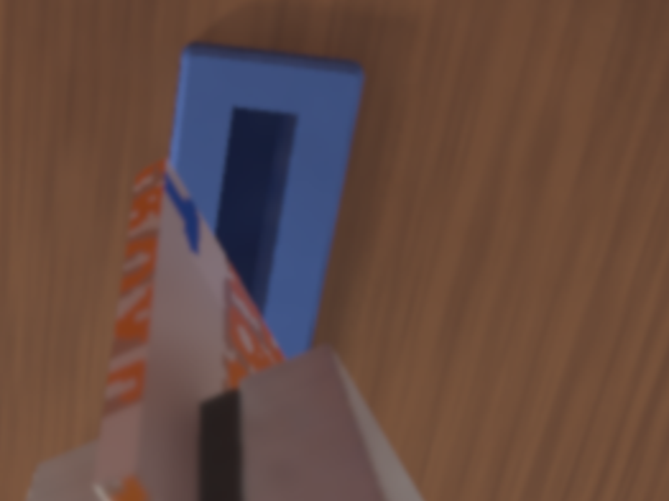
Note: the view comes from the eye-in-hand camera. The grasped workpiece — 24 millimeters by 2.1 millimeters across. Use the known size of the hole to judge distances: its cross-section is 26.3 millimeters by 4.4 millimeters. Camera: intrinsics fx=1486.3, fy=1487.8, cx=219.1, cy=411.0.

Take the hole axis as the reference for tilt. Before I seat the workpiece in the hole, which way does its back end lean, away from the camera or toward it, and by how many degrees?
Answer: Toward the camera, by 2 degrees.
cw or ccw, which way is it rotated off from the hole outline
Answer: ccw
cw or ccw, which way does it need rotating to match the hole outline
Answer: cw
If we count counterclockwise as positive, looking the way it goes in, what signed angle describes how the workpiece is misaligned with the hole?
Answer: 35°
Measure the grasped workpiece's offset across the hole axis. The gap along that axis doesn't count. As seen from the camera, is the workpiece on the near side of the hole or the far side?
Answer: near
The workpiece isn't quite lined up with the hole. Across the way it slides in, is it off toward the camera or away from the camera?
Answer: toward
